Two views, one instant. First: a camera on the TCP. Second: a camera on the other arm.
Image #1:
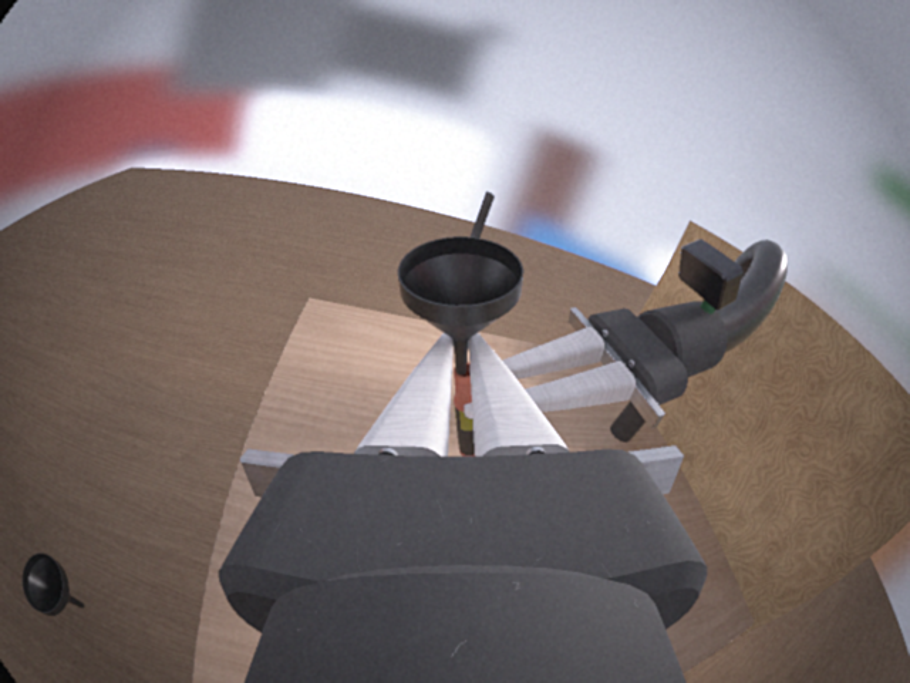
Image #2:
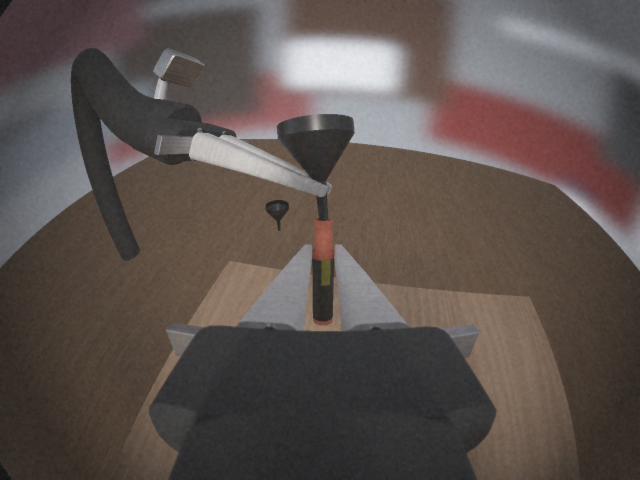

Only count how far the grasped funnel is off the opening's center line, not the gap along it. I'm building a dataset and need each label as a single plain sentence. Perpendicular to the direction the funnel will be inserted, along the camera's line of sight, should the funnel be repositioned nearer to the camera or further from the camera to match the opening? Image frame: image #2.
It should be repositioned nearer to the camera.

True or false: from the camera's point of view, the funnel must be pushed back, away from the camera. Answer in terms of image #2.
False

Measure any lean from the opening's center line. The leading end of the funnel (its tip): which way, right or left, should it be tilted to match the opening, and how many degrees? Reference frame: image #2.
Left, 6°

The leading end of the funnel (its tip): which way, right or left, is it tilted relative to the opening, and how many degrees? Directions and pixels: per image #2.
Right, 6°

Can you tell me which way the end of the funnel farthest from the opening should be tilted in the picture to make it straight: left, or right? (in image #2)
Right
